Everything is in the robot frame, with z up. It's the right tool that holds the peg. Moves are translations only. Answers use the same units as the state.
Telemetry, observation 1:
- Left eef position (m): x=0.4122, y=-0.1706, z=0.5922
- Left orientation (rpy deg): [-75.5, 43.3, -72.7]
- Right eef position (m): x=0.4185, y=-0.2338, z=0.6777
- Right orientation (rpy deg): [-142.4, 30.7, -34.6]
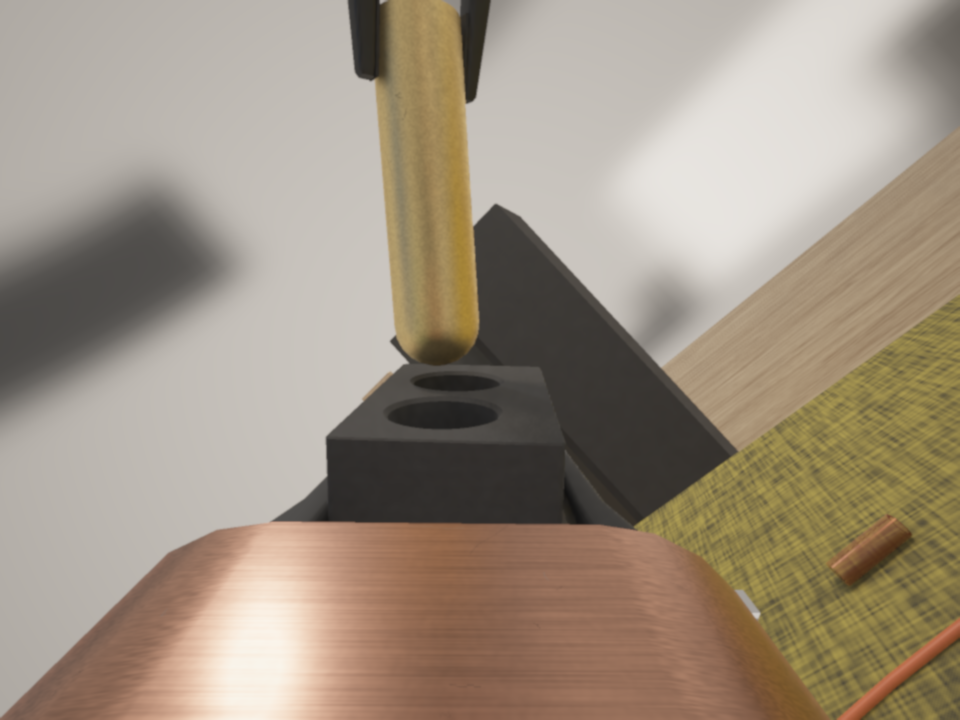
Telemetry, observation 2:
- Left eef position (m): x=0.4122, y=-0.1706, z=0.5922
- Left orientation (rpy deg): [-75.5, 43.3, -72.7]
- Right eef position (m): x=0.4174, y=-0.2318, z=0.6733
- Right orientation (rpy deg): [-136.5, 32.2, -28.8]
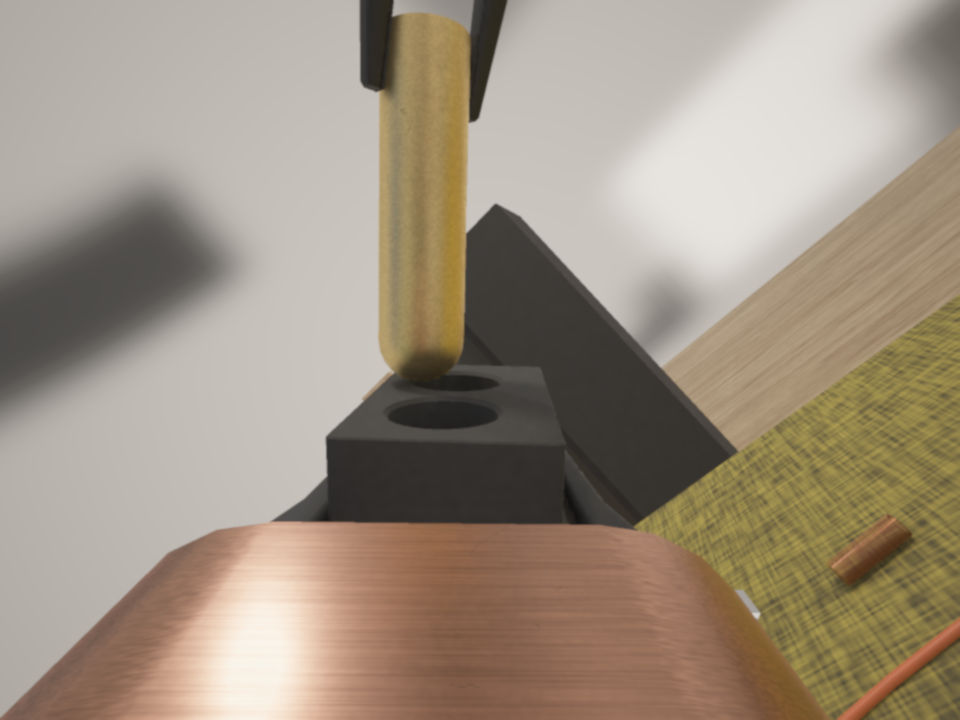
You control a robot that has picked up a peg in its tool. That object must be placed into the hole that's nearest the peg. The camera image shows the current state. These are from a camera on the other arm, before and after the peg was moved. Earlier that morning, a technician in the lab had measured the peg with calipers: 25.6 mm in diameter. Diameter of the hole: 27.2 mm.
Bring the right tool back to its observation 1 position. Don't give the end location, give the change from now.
x=0.0011, y=-0.0020, z=0.0044

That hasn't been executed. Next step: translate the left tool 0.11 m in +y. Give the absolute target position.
x=0.4122, y=-0.0606, z=0.5922
